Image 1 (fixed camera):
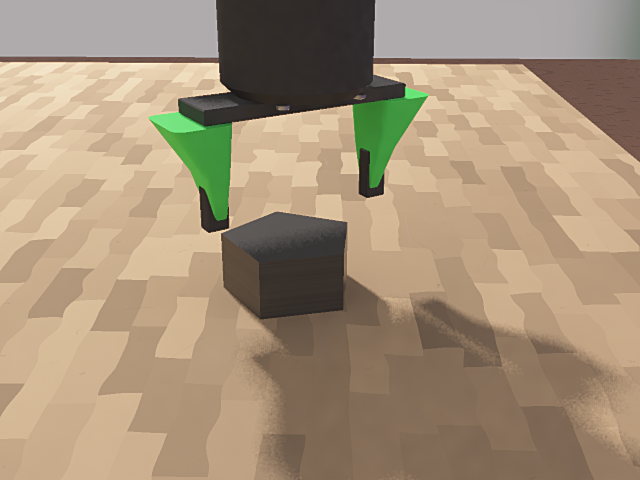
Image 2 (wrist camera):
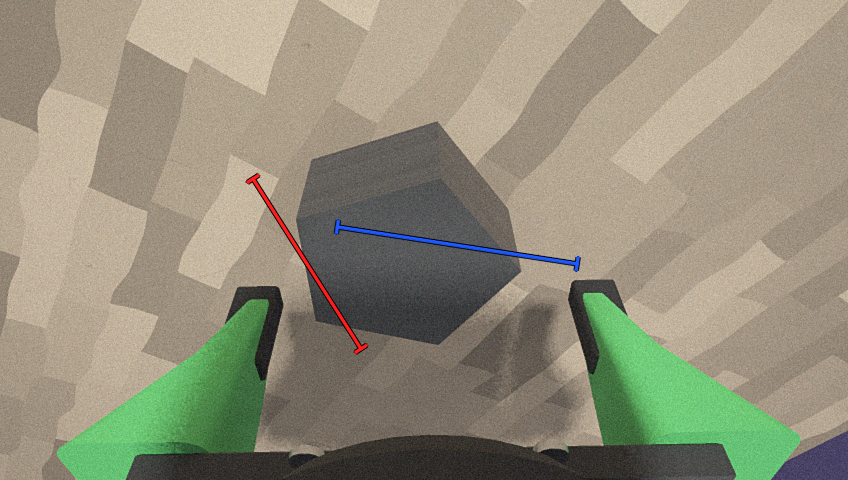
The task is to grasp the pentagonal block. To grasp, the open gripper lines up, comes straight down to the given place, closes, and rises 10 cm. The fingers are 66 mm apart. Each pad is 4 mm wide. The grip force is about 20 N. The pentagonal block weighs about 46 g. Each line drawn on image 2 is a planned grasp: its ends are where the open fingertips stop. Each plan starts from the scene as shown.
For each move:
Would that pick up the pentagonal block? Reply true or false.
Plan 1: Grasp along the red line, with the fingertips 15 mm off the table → false
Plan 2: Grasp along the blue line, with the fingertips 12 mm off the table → false
